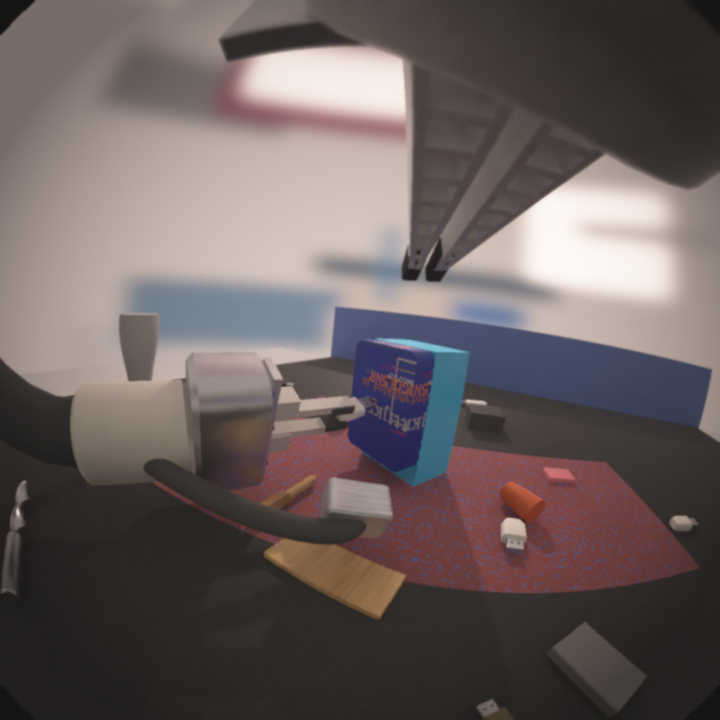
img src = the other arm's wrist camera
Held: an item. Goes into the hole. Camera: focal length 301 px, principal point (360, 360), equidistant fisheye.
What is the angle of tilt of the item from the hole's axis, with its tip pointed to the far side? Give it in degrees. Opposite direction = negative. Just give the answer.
-4
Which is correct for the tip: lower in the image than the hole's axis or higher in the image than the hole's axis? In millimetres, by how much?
0.8 mm lower
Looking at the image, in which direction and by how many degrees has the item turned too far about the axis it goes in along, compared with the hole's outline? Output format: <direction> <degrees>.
clockwise 22
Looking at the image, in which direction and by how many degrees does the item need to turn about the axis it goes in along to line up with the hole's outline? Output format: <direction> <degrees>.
counterclockwise 22
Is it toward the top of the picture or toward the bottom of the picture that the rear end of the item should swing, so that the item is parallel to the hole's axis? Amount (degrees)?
10° up
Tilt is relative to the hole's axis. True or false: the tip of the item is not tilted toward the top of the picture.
False
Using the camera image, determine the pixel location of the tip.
(370, 402)
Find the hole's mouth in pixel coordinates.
(371, 401)
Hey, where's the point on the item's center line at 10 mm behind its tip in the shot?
(360, 405)
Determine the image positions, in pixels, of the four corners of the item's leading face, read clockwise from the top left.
(366, 396), (375, 404), (374, 408), (365, 400)
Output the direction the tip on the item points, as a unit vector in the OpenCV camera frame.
[0.81, -0.19, 0.55]
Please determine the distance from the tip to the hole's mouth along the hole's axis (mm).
0.9
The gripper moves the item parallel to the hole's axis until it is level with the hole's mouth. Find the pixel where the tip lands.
(371, 402)
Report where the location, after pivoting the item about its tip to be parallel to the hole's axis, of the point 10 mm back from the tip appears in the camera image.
(361, 403)
